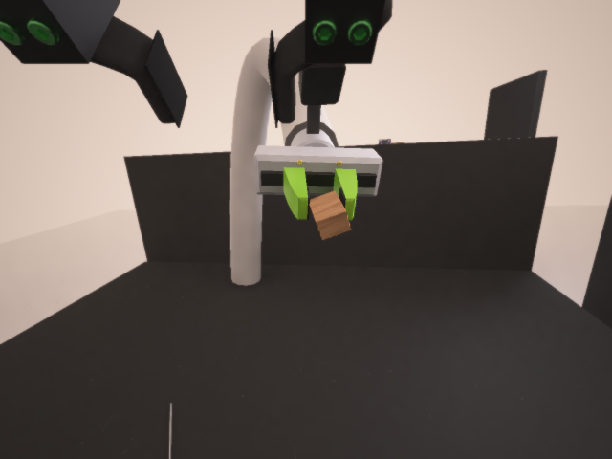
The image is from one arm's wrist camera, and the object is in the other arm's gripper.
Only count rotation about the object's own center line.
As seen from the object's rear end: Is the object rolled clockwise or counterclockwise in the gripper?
clockwise
